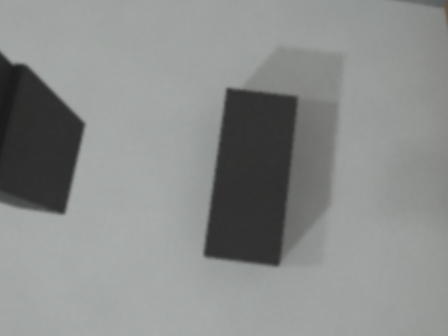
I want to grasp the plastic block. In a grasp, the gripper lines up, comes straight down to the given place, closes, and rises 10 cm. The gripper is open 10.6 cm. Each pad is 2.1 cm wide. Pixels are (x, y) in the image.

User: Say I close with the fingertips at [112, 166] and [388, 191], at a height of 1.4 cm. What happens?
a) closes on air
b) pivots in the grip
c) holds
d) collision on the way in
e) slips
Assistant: c
